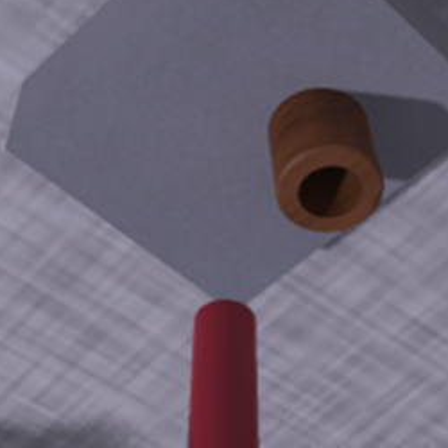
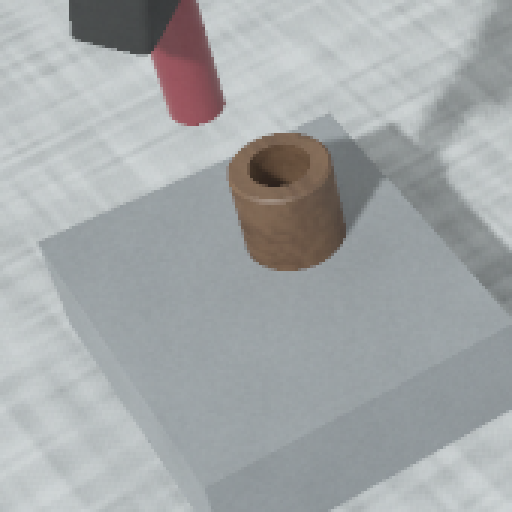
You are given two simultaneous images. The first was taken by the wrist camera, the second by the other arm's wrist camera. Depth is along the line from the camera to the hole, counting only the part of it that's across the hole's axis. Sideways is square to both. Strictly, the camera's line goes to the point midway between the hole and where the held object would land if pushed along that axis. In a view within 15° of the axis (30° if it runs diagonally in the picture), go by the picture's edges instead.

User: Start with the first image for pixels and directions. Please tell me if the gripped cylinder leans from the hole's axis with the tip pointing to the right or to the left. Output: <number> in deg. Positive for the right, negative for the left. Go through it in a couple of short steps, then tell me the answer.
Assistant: Tip at (225, 319)
10 mm back along its center line: (223, 403)
If it were straight, that would be at (228, 402)
The difference has a component of 5.0 px to the left
At about 11.31 px/mm, that's 5.0 / 11.31 = 0.4 mm
Its tail end leans asin(0.4 / 10) = 2° that way, so its tip points to the right
Answer: 2
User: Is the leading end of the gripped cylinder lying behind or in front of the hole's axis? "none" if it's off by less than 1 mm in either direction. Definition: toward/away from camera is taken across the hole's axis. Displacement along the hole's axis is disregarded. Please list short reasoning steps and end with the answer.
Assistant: The first image: tip at (225, 319), hole at (330, 192)
The second image: tip at (197, 109), hole at (279, 164)
Let g be the gap along the axis, d the offset away from the first image's camera, and s the offset to the right in the first image
s ≈ -12.7 mm
In the first image it looks 10.0 mm out along the axis: 0.63 g + 0.78 d + 0.07 s = 10.0
In the second image it looks 7.9 mm out along the axis: 0.73 g - 0.23 d + 0.64 s = 7.9
Solving: g = 21.0 mm, d = -3.0 mm
Answer: in front
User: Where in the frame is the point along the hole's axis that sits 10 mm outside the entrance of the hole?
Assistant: (341, 250)
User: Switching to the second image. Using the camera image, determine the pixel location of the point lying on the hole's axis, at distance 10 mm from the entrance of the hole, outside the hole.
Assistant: (265, 105)
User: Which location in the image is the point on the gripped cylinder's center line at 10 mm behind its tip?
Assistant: (177, 42)
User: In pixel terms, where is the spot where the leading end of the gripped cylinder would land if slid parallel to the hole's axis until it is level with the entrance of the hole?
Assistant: (233, 238)
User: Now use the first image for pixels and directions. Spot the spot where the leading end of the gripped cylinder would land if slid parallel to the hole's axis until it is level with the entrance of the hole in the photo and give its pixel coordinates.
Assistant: (219, 185)
